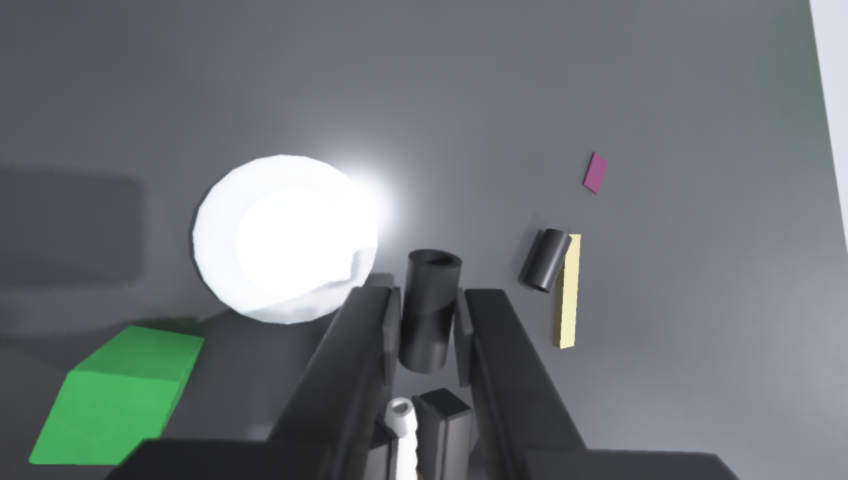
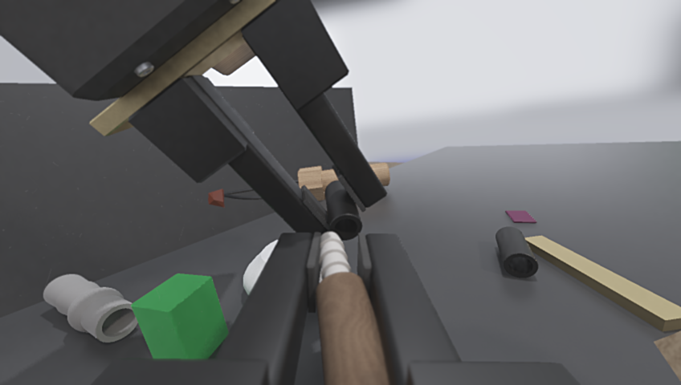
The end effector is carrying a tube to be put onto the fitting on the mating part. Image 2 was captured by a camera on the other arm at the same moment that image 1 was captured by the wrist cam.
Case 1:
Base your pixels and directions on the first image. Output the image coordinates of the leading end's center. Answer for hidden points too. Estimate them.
x=421, y=356
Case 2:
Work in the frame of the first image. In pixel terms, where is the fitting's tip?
x=399, y=407
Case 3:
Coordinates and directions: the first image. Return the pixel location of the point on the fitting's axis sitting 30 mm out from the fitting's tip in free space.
x=398, y=317
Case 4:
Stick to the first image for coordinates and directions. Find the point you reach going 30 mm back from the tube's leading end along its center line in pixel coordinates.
x=433, y=272
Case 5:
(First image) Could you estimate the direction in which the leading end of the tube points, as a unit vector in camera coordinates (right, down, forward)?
[-0.12, 0.95, 0.29]
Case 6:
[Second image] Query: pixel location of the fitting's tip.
x=329, y=240
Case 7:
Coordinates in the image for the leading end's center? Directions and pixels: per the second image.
x=345, y=228
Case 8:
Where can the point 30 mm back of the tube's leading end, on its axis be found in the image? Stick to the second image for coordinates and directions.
x=339, y=195
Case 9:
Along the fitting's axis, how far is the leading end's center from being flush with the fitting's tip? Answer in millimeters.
12.7 mm
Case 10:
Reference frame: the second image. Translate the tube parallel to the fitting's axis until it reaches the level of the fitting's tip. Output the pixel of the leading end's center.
x=351, y=243
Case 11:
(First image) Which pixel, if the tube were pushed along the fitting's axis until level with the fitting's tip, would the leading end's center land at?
x=421, y=391
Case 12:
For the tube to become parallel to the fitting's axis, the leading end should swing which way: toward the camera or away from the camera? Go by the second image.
Toward
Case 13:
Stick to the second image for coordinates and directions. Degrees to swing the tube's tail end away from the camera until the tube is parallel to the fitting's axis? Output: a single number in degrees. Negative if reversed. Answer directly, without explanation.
7
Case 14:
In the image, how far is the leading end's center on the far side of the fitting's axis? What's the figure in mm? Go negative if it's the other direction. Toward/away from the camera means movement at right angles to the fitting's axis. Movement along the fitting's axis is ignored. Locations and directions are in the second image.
4.6
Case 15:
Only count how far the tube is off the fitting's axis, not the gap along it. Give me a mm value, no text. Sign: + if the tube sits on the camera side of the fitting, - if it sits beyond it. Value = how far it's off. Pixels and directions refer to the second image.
-4.6
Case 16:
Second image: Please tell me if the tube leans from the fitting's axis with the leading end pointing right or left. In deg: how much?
Left, 5°
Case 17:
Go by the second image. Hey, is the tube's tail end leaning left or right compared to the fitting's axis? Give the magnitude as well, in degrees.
Right, 5°
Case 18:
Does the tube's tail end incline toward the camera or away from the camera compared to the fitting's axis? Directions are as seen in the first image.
Toward
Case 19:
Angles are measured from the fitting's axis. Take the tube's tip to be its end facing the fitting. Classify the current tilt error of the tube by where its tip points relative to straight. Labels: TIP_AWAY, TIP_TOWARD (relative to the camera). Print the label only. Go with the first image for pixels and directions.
TIP_AWAY
